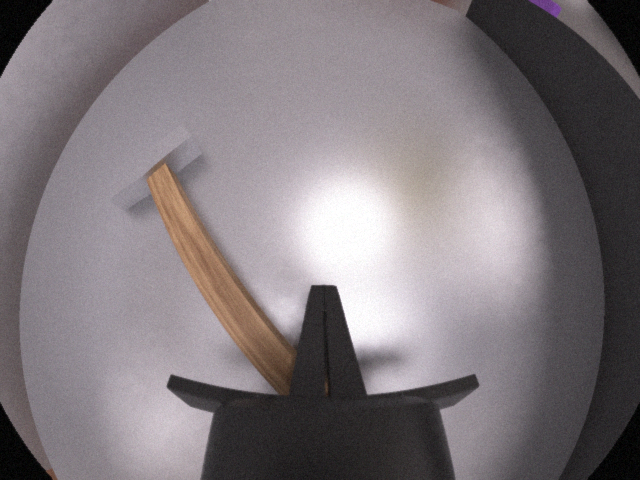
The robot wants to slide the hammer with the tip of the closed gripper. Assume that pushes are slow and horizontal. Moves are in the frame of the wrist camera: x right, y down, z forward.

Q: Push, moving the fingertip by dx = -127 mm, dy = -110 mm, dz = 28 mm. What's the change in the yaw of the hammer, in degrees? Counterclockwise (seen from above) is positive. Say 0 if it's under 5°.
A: 43
